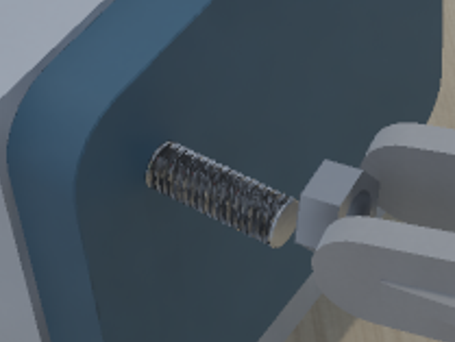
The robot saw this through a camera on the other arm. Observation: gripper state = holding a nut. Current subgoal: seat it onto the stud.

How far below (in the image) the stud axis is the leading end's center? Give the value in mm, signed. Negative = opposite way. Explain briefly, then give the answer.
Leading end at (317, 205), stud at (286, 224)
Gap along the axis ≈ 1.6 mm
Pushed straight on, it lands at (305, 199)
Its miss has a component of 30.2 px toward the top of the picture
Scale that way ≈ 9.14 px/mm
Offset = 30.2 / 9.14 = 3.3 mm
Answer: -3.3

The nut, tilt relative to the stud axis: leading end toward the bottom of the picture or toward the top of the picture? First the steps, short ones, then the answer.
Leading end at (317, 205)
10 mm back along its center line: (397, 229)
If it were straight, that would be at (393, 242)
The difference has a component of 13.2 px toward the top of the picture
At about 9.24 px/mm, that's 13.2 / 9.24 = 1.4 mm
Its back end leans asin(1.4 / 10) = 8° that way, so its leading end points toward the bottom of the picture
Answer: Down

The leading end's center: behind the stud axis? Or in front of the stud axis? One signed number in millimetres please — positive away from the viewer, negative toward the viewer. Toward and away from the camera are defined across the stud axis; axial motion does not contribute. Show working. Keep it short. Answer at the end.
Leading end at (317, 205), stud at (286, 224)
Gap along the axis ≈ 1.6 mm
Pushed straight on, it lands at (305, 199)
Its miss has a component of 5.8 px away from the viewer
Scale that way ≈ 3.42 px/mm
Offset = 5.8 / 3.42 = 1.7 mm
Answer: 1.7

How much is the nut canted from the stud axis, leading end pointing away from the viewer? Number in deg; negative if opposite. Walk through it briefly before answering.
If it were straight, the nut would be seen about 68° from end-on
It's seen about 65° from end-on
Its back end leans 68 - 65 = 3° toward the viewer, so its leading end points away from the viewer
Answer: 3

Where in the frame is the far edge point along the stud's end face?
(295, 228)

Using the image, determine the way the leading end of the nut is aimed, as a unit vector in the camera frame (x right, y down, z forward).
[-0.92, -0.22, 0.34]

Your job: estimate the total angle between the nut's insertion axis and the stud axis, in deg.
9 degrees
